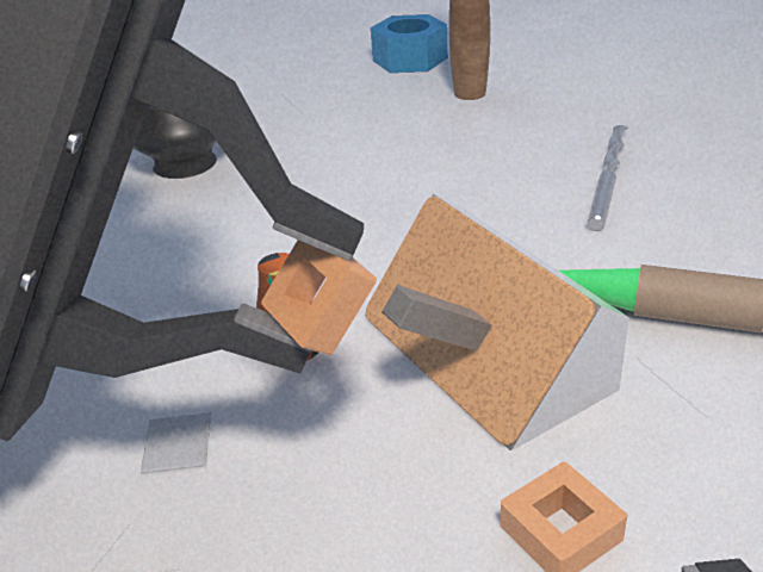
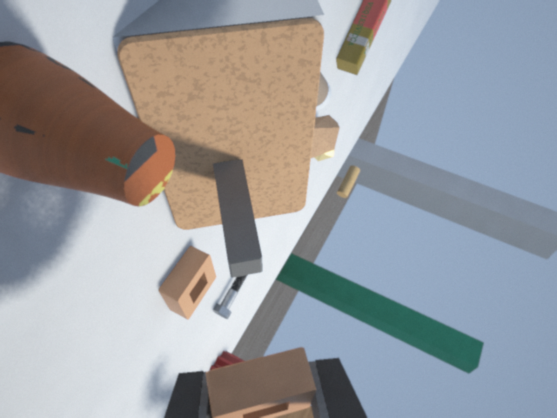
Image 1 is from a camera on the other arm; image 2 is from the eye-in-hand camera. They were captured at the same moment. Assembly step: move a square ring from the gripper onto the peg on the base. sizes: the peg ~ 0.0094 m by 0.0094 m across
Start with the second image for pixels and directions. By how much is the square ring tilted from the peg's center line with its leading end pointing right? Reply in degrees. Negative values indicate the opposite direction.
-3
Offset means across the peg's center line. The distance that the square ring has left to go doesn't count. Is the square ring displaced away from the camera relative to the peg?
Yes
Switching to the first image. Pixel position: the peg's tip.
(396, 305)
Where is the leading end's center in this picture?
(331, 296)
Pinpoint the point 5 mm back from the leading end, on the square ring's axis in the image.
(317, 291)
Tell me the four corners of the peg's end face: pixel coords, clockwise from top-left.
(395, 286), (412, 300), (397, 325), (382, 311)
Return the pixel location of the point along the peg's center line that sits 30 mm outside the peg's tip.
(317, 280)
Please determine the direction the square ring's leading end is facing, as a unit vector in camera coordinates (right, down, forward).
[0.66, 0.27, 0.70]
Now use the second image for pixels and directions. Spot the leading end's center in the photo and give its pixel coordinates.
(256, 370)
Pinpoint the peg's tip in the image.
(246, 268)
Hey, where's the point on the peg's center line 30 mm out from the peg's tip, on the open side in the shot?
(266, 379)
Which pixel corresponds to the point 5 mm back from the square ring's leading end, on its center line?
(261, 391)
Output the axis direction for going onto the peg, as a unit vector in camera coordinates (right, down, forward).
[-0.20, -0.81, 0.55]
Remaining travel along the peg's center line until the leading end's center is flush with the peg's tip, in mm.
26.5 mm
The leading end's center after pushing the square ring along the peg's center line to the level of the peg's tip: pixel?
(240, 275)
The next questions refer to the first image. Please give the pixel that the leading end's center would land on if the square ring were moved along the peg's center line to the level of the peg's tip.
(401, 317)
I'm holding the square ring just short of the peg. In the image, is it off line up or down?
down
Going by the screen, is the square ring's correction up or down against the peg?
The correction is up on the screen.
